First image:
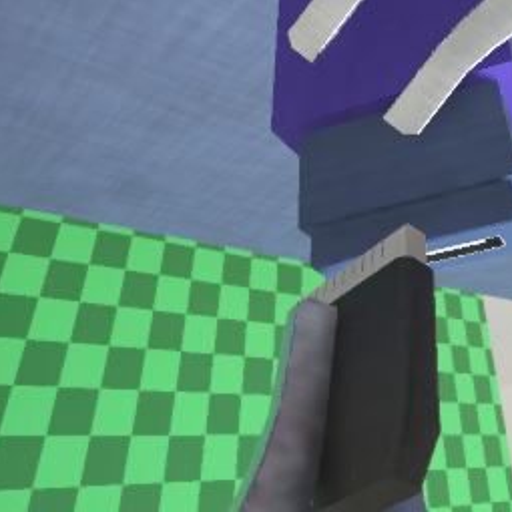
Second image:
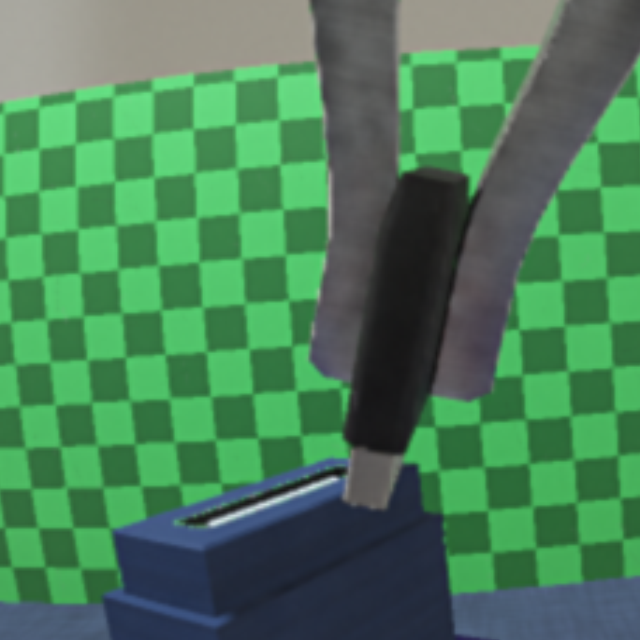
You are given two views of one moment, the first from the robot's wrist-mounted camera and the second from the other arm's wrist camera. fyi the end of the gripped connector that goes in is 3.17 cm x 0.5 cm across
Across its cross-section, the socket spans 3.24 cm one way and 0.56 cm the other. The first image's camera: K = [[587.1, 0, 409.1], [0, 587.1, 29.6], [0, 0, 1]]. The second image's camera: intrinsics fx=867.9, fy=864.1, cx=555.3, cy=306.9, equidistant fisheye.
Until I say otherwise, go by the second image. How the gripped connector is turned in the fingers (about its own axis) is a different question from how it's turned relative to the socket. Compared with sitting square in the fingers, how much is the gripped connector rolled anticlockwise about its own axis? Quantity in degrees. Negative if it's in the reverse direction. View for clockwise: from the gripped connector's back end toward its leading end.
-9
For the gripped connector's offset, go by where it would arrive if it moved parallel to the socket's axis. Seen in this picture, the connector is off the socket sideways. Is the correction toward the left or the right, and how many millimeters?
Toward the left, 15 mm
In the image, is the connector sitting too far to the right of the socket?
Yes
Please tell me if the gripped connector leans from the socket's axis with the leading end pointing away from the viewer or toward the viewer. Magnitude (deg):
12 deg away
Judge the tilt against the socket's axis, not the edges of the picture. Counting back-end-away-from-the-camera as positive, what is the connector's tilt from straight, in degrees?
-12 degrees
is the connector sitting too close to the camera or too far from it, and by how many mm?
too far from the camera, 1 mm
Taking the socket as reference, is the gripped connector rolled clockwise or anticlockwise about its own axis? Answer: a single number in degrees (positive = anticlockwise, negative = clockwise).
26
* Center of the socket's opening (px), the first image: [425, 258]
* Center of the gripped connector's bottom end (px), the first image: [359, 269]
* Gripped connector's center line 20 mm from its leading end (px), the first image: [350, 376]
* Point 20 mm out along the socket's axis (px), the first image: [438, 369]
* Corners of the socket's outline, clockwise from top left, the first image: [346, 271], [498, 236], [504, 245], [357, 279]
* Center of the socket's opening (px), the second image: [278, 493]
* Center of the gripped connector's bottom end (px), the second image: [384, 459]
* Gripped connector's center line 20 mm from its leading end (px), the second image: [410, 315]
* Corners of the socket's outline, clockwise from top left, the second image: [173, 522], [336, 466], [366, 468], [205, 528]
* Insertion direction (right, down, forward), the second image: [0.07, 1.00, 0.04]
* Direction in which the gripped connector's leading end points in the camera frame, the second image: [-0.22, 0.96, 0.17]
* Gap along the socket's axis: 3 mm
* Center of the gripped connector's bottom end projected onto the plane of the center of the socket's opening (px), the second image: [386, 481]
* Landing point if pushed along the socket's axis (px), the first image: [358, 253]
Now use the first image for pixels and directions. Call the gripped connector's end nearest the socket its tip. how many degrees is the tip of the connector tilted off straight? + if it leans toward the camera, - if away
-17°
